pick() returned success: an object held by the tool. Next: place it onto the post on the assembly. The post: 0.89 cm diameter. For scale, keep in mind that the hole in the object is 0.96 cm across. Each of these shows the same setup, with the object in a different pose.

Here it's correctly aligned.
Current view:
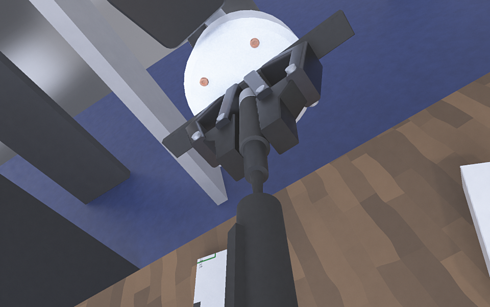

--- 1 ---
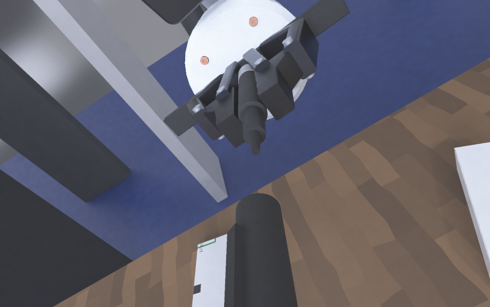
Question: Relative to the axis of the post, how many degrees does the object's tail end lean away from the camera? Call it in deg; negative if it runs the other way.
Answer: 0
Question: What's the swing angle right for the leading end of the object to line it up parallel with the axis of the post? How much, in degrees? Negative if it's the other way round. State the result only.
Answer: 0
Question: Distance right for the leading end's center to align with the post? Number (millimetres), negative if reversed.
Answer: +1
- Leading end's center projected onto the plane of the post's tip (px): (255, 173)

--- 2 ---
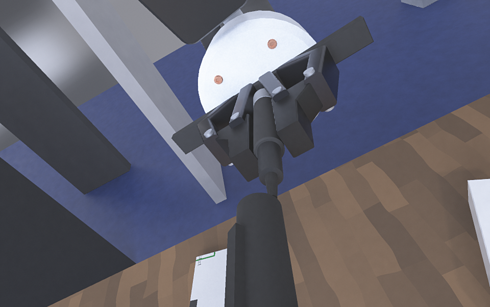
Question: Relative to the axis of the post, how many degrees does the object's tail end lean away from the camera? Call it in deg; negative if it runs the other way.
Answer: 0
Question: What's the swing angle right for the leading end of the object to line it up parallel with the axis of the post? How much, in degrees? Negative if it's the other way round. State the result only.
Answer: +2
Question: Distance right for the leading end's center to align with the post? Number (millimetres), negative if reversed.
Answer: +4
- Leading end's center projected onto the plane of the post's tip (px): (258, 198)

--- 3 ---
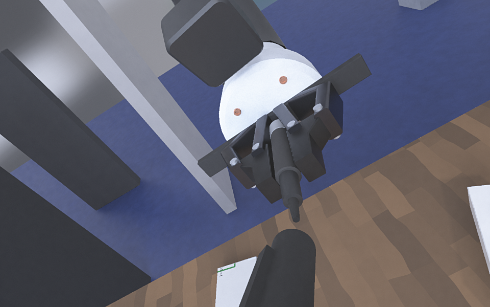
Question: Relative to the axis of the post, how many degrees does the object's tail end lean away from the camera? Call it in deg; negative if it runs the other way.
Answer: -21
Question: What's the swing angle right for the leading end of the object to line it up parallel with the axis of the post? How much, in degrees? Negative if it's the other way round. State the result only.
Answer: -9
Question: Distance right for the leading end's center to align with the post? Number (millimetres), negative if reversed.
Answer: +2
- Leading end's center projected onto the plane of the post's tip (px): (286, 201)

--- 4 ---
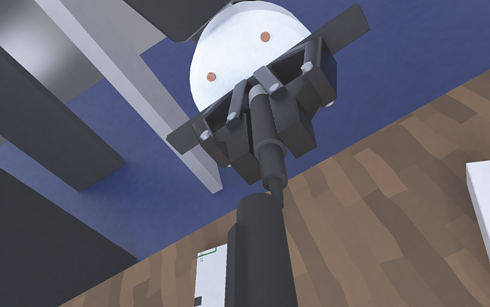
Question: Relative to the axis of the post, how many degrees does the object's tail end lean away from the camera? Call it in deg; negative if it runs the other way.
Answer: -2
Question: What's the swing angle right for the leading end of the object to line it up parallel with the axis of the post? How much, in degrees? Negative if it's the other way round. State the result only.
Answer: 0
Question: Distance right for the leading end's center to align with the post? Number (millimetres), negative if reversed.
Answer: +6
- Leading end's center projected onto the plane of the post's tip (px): (259, 208)

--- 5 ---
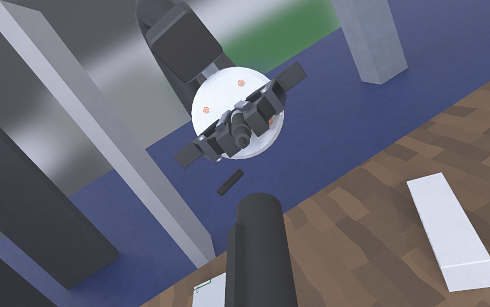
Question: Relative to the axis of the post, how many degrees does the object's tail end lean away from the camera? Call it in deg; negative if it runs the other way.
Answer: +15
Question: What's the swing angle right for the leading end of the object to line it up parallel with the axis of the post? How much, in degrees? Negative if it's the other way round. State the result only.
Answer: -4
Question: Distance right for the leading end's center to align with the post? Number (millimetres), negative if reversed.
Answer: -2
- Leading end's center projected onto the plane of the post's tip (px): (247, 145)

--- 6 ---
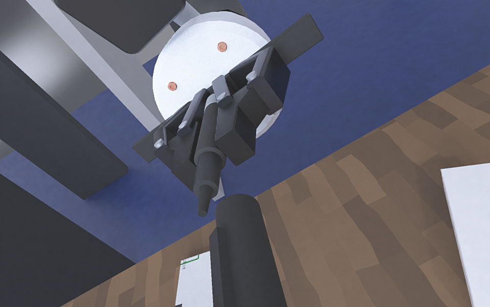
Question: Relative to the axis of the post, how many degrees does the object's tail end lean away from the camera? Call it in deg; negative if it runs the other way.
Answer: -2
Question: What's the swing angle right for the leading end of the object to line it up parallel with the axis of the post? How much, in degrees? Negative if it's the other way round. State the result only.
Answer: +7
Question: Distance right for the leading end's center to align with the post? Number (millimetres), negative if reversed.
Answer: -10
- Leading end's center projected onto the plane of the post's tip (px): (237, 208)

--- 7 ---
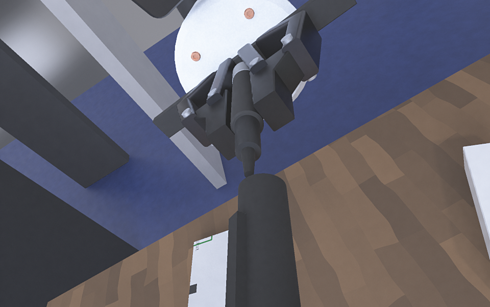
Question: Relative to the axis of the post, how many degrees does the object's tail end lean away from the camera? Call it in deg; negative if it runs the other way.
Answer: +10
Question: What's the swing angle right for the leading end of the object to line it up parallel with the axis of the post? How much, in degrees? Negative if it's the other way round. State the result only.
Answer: -1
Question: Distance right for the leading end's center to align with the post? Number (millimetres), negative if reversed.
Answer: -3
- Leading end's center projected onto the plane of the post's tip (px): (261, 177)
